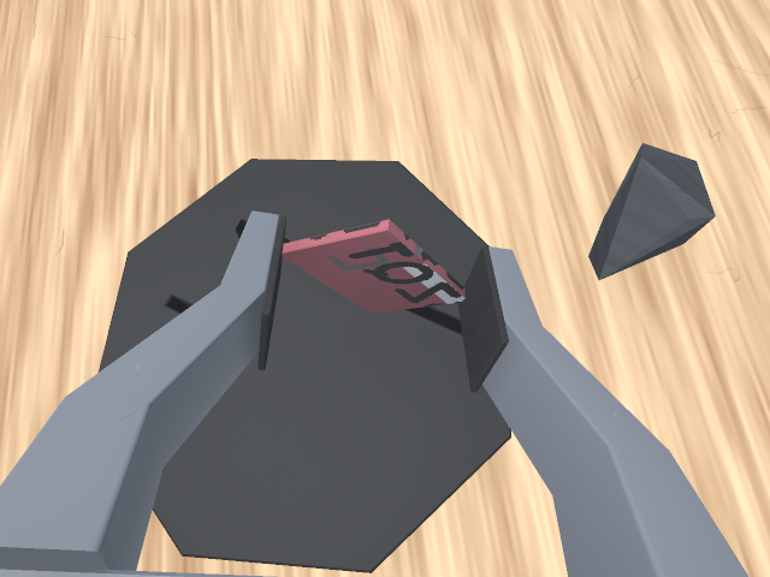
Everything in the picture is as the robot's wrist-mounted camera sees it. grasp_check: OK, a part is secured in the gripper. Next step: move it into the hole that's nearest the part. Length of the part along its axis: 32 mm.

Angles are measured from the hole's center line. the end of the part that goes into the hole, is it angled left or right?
right
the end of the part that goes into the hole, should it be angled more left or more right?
left
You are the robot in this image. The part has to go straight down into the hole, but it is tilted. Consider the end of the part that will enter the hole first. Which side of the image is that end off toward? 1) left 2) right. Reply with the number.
2
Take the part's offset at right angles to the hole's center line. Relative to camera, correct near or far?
Far
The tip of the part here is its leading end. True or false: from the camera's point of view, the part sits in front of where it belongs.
True
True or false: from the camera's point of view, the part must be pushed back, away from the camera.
True
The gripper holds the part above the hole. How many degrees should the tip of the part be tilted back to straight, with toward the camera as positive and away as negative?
-8°
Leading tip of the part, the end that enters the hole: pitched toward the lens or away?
Toward the lens
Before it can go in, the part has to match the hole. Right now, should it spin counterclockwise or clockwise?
clockwise
